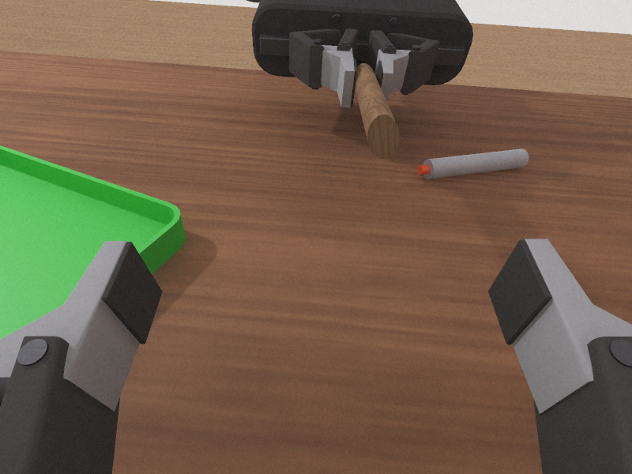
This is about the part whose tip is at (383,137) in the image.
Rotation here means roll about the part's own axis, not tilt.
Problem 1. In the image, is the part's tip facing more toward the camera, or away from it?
Toward
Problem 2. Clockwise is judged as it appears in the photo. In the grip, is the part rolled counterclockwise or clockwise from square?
Counterclockwise
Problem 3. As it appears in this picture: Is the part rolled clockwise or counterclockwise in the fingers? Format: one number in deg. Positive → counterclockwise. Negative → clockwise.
13
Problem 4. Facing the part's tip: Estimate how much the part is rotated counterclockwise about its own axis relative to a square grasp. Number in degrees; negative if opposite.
13
